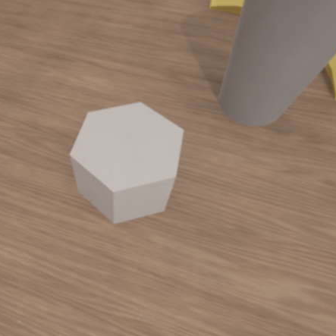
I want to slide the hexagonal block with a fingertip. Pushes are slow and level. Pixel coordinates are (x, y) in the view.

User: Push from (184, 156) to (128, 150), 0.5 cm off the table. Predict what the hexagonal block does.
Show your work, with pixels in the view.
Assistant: In the view, it goes mostly left.
The center of mass is at (127, 163). Projected to the push's height, it's at (126, 177).
The push's line passes above the center of mass.
Pushing left, above the center of mass, turns it counterclockwise.
Answer: It slides, and turns counterclockwise by about 30° (seen from above).
